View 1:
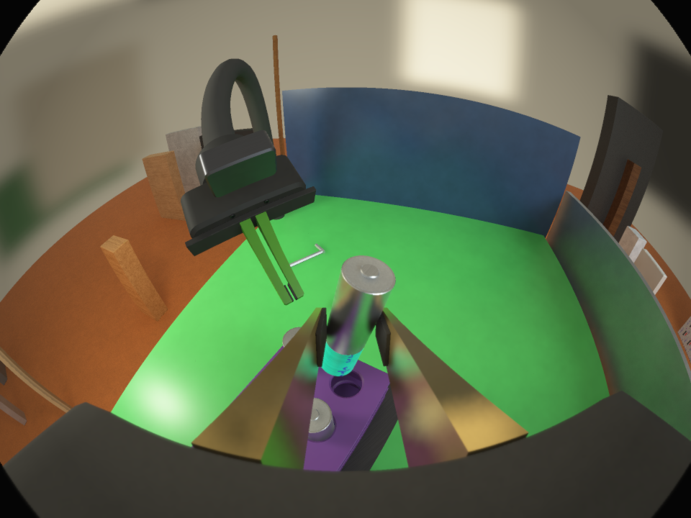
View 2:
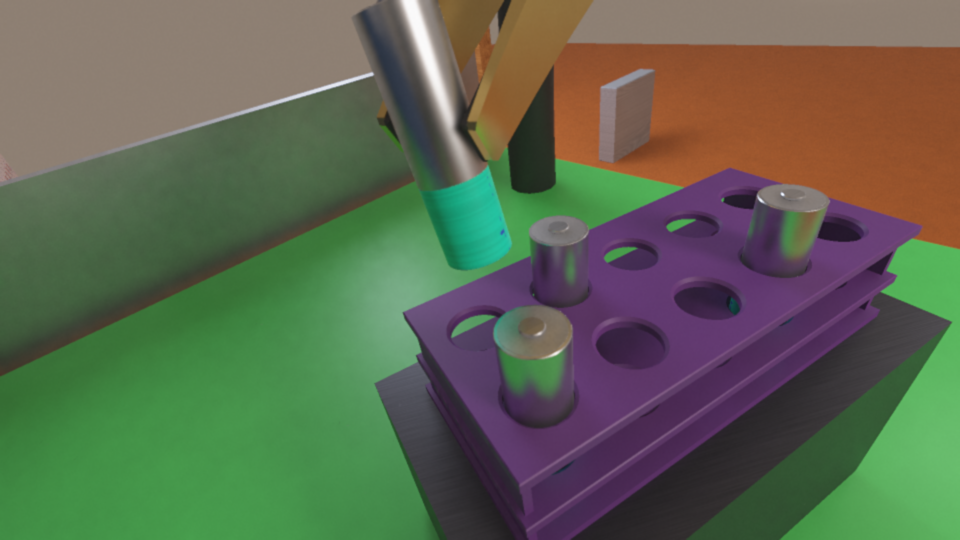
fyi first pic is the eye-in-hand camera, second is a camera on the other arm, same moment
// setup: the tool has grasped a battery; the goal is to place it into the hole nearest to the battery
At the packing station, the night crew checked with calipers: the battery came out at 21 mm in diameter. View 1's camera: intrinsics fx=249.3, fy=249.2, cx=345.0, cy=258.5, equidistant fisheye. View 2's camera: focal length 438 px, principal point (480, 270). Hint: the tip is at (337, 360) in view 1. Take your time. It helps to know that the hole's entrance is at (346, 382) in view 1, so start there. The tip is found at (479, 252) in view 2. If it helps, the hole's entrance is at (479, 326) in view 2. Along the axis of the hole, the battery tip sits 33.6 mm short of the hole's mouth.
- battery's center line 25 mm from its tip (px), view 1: (345, 337)
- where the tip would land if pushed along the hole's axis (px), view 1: (338, 382)

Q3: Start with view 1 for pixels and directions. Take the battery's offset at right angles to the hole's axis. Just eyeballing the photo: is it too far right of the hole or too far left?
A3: It's too far left.

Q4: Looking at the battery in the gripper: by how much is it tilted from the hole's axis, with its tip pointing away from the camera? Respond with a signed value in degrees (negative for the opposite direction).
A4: 1
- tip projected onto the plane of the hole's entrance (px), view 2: (492, 331)
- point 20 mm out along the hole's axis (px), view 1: (346, 370)

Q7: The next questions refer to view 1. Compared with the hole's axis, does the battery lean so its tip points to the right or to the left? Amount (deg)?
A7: 11° left

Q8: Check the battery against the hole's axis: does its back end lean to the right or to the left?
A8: right
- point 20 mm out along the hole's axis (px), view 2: (471, 283)
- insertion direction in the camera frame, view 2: [0.13, 0.81, 0.57]
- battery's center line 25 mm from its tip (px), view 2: (453, 178)
